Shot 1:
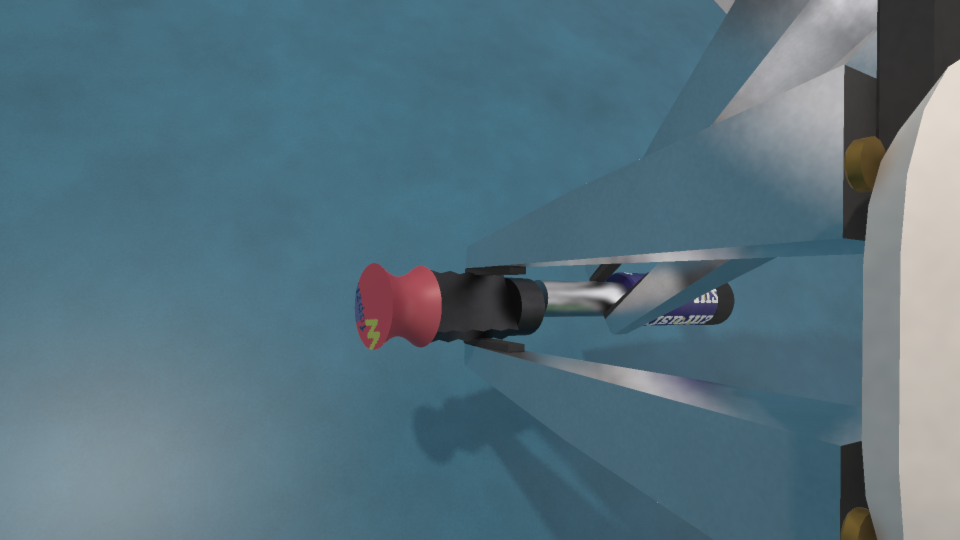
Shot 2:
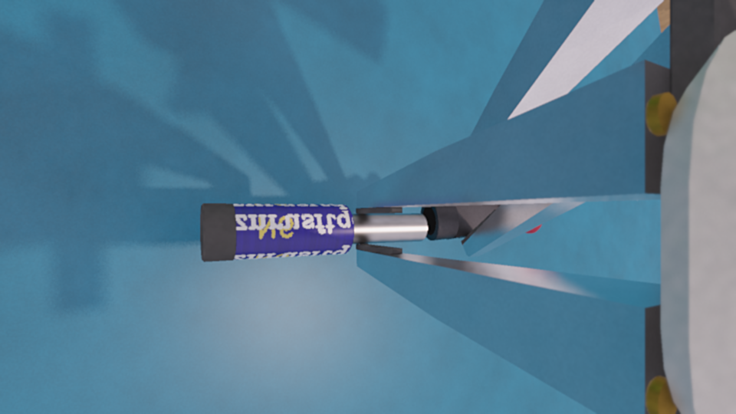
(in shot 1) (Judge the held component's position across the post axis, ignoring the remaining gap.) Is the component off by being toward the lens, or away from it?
Toward the lens, 1 mm.

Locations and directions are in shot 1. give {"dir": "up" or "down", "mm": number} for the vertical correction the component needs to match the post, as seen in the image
{"dir": "up", "mm": 3}

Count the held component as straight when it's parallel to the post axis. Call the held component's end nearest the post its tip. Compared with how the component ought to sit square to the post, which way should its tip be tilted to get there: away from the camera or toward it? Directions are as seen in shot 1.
Toward it
